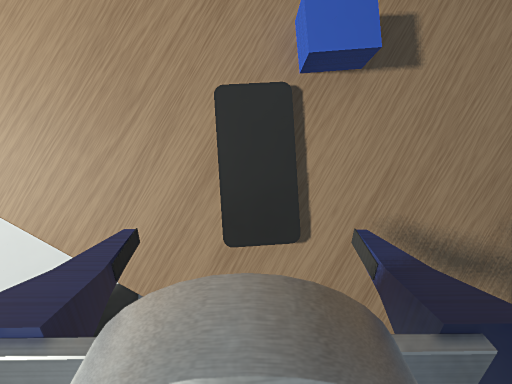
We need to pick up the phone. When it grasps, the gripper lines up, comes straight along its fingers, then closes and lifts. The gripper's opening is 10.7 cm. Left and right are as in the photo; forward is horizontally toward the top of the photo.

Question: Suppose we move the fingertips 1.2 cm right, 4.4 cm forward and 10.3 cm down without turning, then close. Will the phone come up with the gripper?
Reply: No
